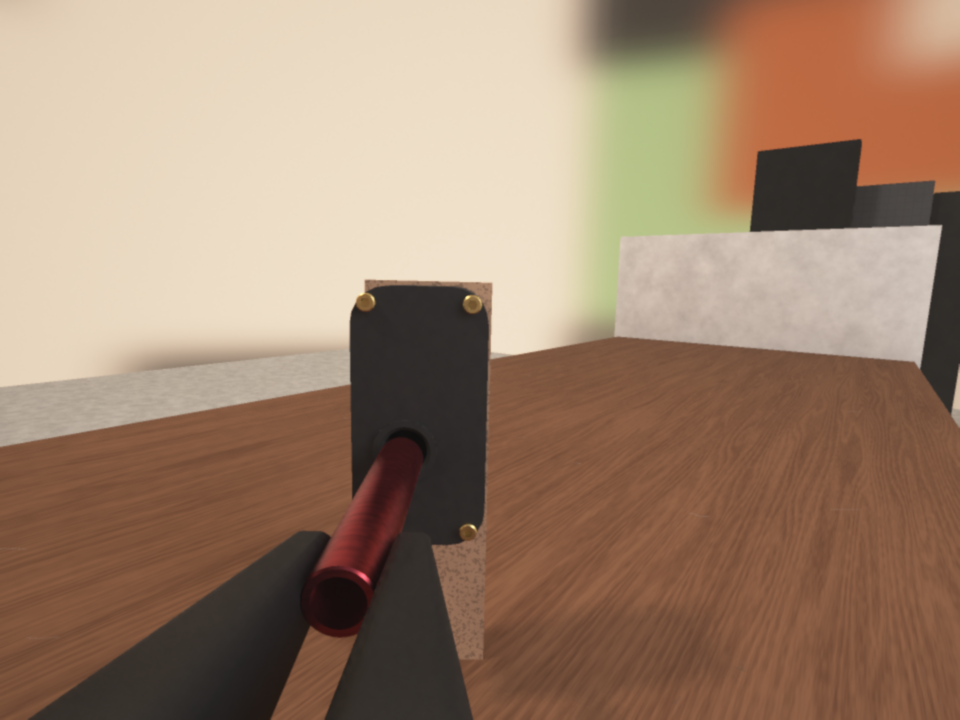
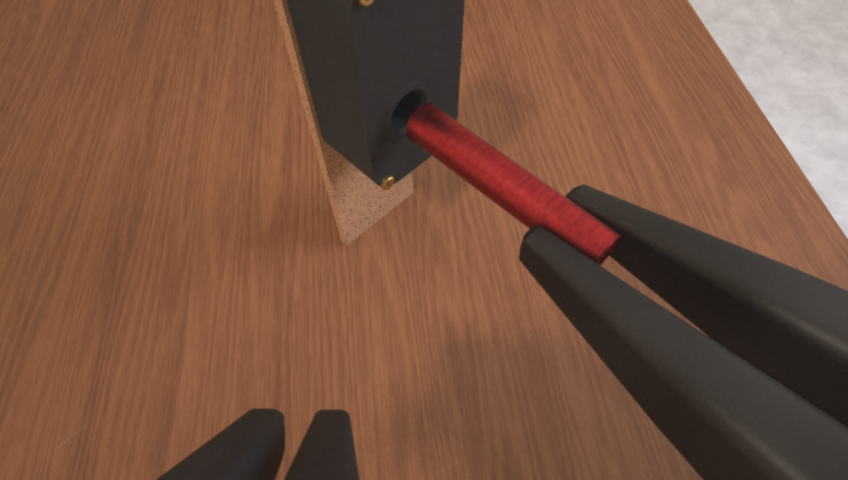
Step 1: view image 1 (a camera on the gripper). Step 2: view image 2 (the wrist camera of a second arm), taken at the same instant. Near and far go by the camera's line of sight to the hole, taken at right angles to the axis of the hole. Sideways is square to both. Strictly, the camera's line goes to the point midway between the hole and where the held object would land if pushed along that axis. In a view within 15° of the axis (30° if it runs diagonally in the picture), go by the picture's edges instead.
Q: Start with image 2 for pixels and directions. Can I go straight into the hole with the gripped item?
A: Yes. It's lined up and straight, so push it straight in.
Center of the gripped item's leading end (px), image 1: [401, 458]
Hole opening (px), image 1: [404, 452]
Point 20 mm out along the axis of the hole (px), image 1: [394, 474]
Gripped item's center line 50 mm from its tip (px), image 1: [368, 534]
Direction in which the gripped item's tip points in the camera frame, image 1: [-0.02, -0.15, 0.99]
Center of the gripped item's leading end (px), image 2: [420, 121]
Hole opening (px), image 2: [409, 112]
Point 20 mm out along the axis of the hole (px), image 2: [451, 143]
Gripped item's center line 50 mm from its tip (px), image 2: [537, 205]
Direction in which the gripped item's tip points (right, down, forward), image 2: [-0.71, -0.59, 0.39]
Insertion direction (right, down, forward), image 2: [-0.71, -0.59, 0.39]
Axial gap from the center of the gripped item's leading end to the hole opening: 5.8 mm
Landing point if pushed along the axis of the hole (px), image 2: [408, 112]
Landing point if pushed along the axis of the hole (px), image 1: [403, 452]
